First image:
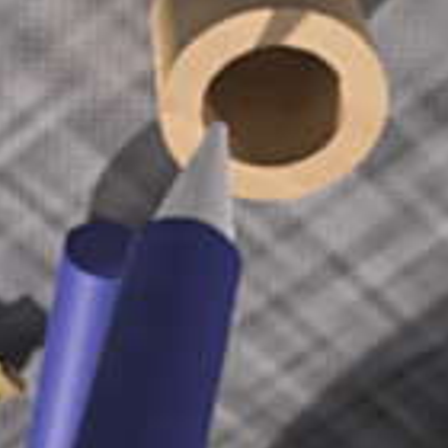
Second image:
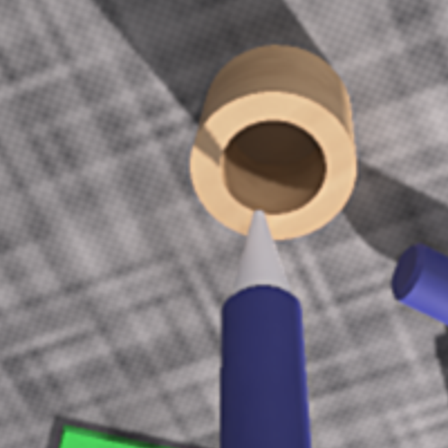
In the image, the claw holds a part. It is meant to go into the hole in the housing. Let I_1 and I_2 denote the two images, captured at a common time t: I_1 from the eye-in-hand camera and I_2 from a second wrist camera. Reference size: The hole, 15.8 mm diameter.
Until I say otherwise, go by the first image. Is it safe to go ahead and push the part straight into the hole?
No. Tilt the part's rear end 16° right and 7° closer to the camera, pivoting on its tip. Move the part 6.2 mm right. Then guide it straight in.
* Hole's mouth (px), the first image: [274, 107]
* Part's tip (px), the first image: [218, 127]
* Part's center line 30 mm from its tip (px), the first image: [156, 380]
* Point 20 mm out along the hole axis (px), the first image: [301, 234]
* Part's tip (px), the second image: [258, 214]
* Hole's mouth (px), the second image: [273, 168]
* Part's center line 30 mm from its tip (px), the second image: [264, 403]
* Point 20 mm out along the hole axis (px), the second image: [267, 243]
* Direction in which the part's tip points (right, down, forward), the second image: [-0.08, -0.61, 0.79]
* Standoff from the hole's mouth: 3.2 mm
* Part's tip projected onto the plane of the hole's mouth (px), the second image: [259, 203]
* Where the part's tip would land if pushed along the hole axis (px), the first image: [215, 109]
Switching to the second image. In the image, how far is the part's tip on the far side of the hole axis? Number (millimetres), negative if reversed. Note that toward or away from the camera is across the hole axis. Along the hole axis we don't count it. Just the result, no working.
6.1
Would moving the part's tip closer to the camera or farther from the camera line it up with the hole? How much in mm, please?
Closer, 6.1 mm
